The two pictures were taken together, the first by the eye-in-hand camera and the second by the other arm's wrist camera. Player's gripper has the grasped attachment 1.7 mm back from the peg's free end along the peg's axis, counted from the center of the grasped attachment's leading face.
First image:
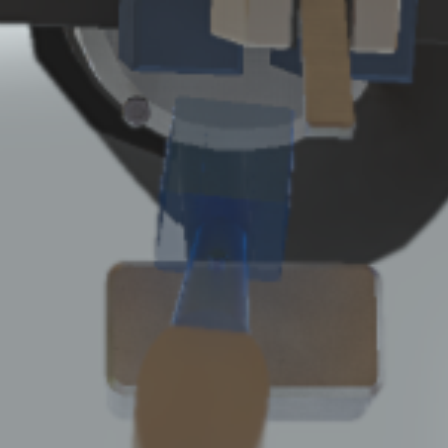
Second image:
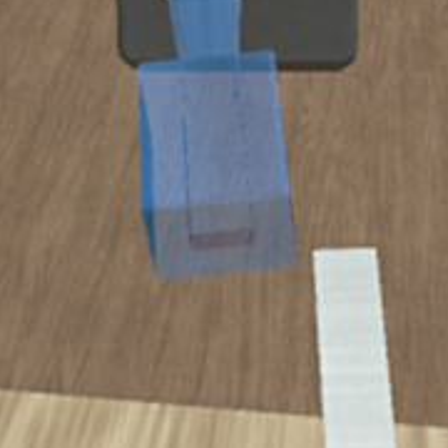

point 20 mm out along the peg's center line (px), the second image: (331, 97)
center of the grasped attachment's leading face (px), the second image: (221, 239)
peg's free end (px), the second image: (344, 252)
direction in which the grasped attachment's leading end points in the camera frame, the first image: [0.05, -0.66, 0.75]
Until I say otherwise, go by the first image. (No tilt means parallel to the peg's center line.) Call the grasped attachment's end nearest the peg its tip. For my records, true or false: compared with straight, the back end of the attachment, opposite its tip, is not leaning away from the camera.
True
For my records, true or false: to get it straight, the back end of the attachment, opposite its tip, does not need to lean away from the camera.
False
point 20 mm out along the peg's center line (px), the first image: (335, 238)
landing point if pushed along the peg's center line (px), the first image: (232, 130)
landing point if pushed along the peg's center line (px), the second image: (221, 254)
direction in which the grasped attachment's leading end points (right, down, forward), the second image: [0.11, 0.78, -0.62]
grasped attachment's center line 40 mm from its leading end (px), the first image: (206, 364)
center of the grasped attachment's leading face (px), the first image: (232, 139)
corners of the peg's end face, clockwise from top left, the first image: (309, 126), (349, 128), (349, 136), (309, 134)
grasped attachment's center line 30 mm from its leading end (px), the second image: (206, 26)
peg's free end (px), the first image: (329, 131)
